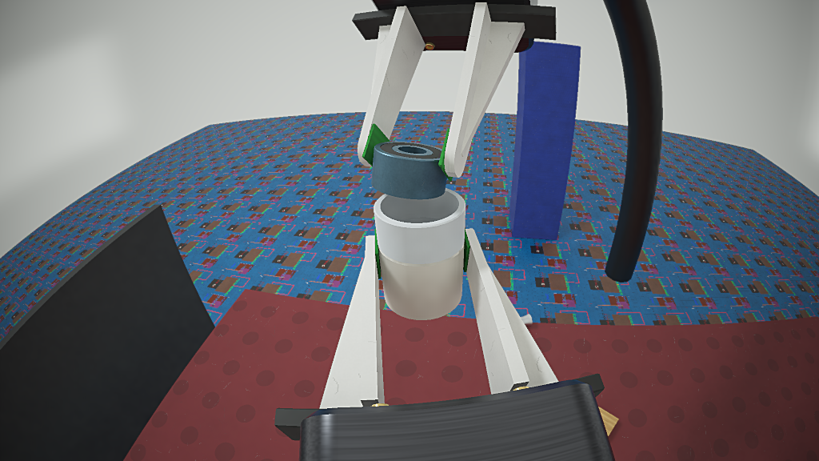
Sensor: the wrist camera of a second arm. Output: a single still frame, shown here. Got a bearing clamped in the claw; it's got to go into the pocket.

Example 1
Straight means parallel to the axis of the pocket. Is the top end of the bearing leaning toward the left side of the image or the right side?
Right side
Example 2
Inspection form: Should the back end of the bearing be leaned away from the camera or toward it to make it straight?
The back end should be leaned 5° toward the camera.
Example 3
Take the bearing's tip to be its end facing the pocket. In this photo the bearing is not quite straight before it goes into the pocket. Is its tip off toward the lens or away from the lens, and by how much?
Toward the lens, 5°
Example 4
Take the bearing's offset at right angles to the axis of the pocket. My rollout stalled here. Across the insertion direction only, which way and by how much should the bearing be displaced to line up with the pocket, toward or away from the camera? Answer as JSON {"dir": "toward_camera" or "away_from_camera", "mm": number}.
{"dir": "toward_camera", "mm": 8.4}
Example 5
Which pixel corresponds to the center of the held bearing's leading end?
[408, 185]
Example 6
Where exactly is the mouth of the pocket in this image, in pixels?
[419, 203]
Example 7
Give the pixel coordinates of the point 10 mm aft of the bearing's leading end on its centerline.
[411, 160]
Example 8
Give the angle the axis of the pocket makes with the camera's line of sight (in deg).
63
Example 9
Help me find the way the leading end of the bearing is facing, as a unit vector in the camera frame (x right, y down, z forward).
[-0.11, 0.89, 0.44]
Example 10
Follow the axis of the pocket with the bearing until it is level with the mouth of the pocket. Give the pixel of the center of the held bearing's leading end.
[408, 194]
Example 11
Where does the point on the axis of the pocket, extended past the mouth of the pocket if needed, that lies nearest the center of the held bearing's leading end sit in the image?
[419, 194]
